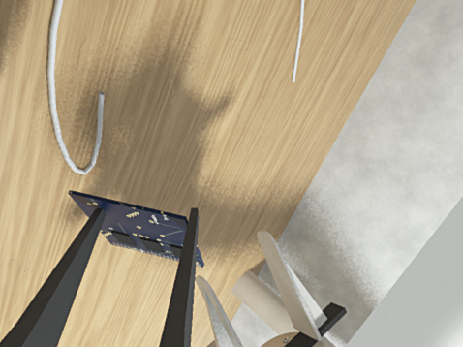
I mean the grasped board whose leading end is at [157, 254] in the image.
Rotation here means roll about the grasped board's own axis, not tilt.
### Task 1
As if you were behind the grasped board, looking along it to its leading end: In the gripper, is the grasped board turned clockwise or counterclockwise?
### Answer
clockwise
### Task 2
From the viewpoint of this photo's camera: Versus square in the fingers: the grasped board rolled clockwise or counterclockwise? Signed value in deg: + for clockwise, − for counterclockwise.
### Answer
+15
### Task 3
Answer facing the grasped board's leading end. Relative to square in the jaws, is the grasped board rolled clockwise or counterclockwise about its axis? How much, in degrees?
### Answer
15° counterclockwise
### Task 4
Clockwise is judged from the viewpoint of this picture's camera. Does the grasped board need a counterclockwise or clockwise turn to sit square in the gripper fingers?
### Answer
counterclockwise
